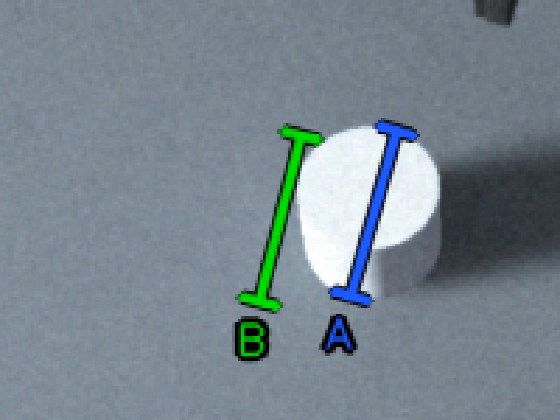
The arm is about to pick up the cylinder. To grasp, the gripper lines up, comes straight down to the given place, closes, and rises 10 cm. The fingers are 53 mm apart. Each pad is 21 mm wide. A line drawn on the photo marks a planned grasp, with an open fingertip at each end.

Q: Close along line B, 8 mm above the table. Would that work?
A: No
